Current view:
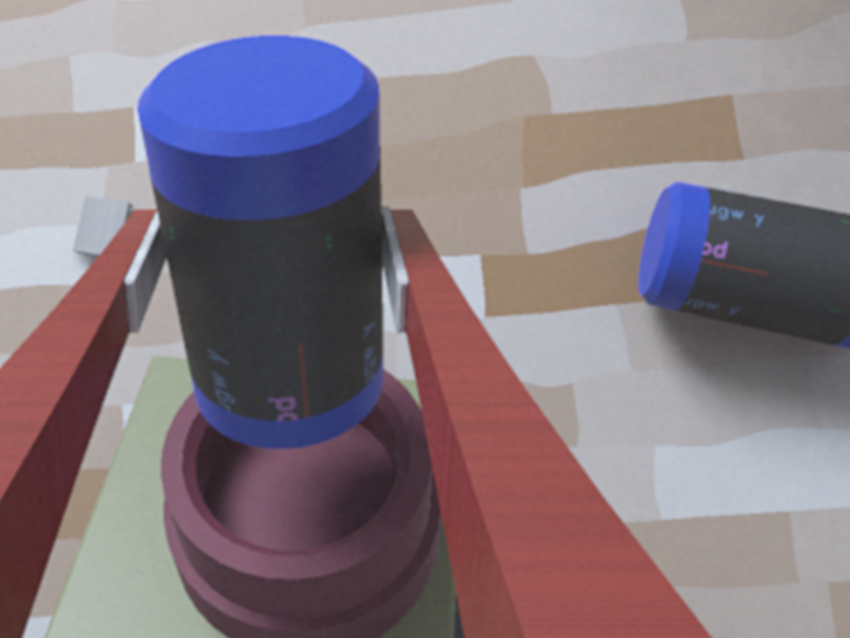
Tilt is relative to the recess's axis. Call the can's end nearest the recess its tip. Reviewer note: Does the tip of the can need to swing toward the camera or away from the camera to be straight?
The tip needs to swing 6° away from the camera.
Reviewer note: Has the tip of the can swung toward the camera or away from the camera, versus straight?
The tip has swung 6° toward the camera.
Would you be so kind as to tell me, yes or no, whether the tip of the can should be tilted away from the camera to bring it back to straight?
Yes
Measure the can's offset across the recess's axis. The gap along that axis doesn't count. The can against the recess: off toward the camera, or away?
away
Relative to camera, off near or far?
Far
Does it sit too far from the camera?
Yes.
